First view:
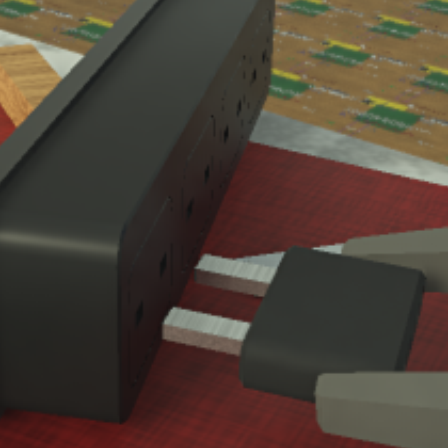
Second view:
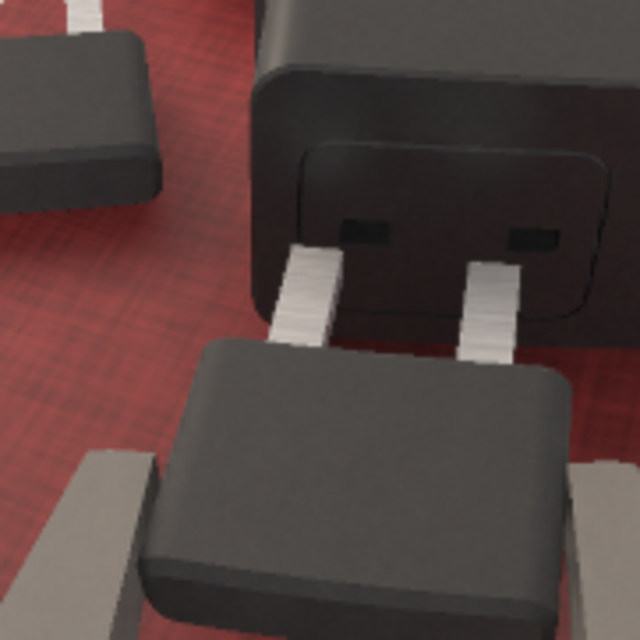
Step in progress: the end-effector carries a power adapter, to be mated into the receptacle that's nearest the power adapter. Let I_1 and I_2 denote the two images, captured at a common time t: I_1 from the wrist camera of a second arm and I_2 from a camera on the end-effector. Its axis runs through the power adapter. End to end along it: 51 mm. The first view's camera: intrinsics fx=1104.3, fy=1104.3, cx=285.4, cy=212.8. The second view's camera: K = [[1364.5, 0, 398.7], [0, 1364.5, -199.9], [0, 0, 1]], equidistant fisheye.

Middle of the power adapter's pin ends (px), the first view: x=182, y=294
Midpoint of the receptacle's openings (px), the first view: x=151, y=288
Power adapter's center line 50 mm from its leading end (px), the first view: x=405, y=340
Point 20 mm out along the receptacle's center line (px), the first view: x=238, y=299
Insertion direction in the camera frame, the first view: [-0.99, -0.12, 0.10]
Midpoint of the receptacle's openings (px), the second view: x=449, y=237
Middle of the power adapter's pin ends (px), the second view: x=406, y=264
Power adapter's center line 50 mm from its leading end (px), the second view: x=344, y=613
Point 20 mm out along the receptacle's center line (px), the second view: x=450, y=352
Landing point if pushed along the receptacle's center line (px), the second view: x=407, y=218
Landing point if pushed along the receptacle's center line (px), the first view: x=145, y=289
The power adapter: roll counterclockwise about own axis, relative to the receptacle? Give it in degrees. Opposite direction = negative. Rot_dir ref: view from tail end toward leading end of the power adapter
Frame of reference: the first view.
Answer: 3.5
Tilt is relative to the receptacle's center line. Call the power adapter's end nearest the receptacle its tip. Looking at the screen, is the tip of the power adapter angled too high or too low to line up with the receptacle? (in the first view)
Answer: Too high
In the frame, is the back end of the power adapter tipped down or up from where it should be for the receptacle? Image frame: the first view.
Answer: down
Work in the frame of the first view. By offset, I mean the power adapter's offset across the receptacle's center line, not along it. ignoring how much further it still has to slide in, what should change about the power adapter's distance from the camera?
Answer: make it farther
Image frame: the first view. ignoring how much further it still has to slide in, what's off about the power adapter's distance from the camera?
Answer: it's too close
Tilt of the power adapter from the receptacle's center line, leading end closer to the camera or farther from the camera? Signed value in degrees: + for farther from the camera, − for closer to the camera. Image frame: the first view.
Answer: 4.2
